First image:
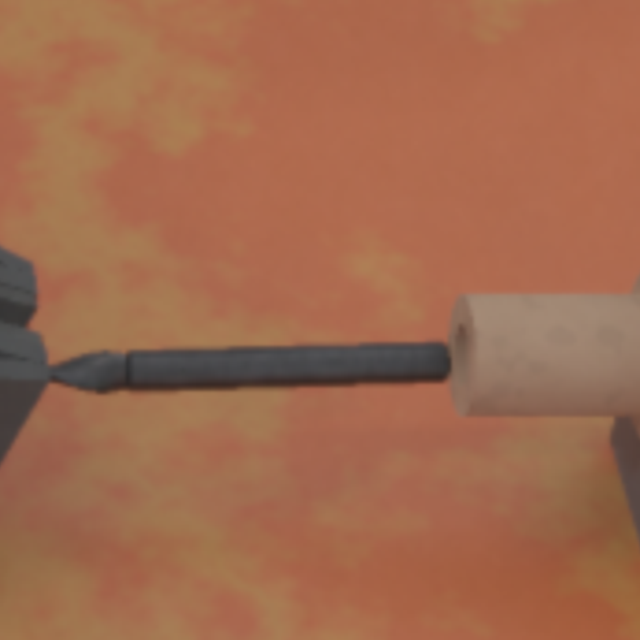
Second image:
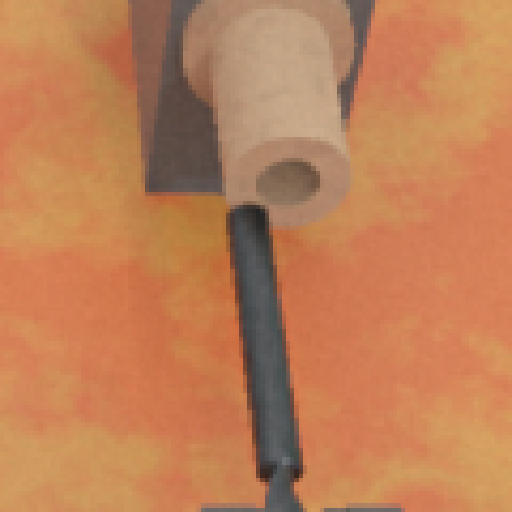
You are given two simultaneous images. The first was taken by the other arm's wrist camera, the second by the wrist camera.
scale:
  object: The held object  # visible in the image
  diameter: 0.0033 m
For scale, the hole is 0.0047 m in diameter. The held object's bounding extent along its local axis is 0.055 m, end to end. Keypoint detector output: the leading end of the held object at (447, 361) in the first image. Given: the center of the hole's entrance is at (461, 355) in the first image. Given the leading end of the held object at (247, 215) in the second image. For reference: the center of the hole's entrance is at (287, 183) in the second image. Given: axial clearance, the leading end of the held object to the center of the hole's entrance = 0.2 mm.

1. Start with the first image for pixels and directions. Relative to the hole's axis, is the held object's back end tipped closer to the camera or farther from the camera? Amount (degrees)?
Farther, 1°
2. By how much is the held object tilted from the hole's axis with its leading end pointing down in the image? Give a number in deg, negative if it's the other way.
-1
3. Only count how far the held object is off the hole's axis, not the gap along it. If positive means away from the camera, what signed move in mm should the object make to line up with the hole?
-4 mm
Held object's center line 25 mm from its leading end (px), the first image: (122, 371)
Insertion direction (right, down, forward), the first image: [0.97, 0.00, 0.24]
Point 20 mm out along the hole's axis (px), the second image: (317, 385)
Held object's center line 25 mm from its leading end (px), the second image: (281, 478)
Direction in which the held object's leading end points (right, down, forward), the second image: [0.02, -0.79, 0.61]
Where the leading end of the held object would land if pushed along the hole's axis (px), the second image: (246, 213)
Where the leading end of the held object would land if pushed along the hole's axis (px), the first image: (449, 361)
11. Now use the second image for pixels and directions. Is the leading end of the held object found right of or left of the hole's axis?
Left
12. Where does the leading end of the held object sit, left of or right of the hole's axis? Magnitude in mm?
Left, 3 mm
